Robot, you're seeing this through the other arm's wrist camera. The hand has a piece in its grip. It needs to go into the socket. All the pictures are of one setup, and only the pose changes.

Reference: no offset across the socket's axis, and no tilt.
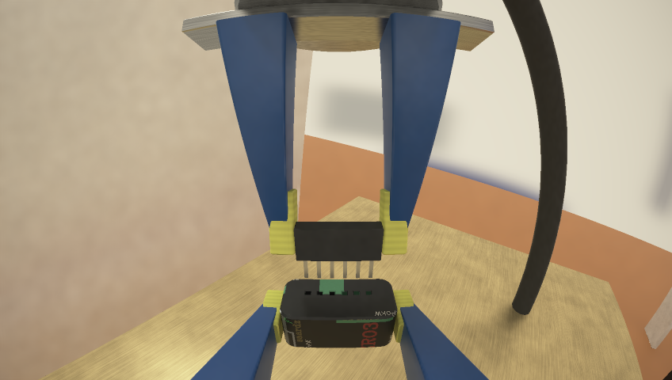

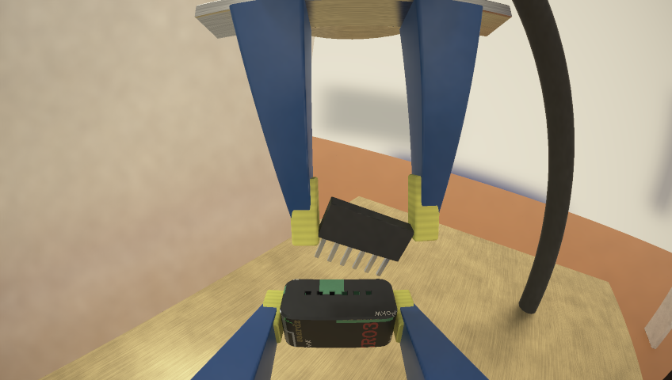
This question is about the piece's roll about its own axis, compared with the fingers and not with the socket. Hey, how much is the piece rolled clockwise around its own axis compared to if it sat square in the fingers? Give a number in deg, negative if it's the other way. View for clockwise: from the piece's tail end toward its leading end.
0
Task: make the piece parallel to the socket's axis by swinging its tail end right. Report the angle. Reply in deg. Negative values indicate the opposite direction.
-21
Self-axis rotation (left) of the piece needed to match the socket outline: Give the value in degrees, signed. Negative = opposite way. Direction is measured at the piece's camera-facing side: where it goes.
0
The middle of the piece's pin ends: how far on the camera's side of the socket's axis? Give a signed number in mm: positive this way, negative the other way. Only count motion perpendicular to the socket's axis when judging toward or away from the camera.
1.3
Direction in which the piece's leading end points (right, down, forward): [-0.36, 0.87, 0.35]

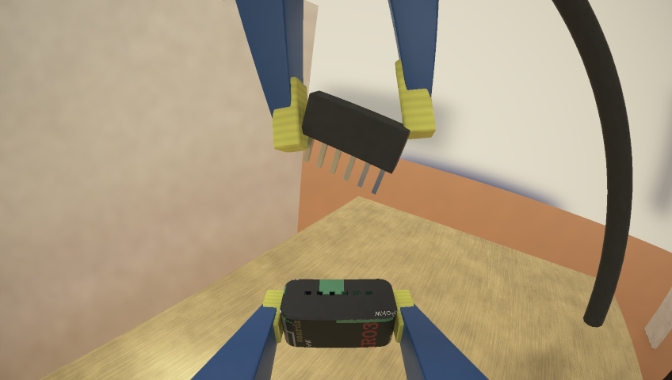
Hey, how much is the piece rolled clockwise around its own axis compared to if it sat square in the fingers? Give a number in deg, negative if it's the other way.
15
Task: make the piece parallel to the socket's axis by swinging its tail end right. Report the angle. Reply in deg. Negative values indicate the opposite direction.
-15
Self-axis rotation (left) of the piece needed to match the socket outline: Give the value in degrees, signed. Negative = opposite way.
-23
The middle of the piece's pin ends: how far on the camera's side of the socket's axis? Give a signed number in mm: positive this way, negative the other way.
0.0
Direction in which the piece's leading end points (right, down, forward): [-0.26, 0.80, 0.54]

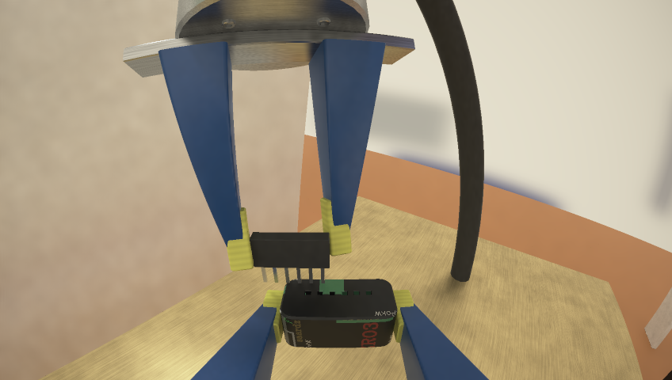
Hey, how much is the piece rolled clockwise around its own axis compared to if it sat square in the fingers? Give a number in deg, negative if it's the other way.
16
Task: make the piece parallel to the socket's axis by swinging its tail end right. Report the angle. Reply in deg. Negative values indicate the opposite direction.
0
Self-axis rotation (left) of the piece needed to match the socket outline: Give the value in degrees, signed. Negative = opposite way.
1
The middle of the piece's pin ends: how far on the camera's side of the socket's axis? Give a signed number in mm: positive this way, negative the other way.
-8.0
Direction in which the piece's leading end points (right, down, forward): [0.00, 0.93, 0.37]
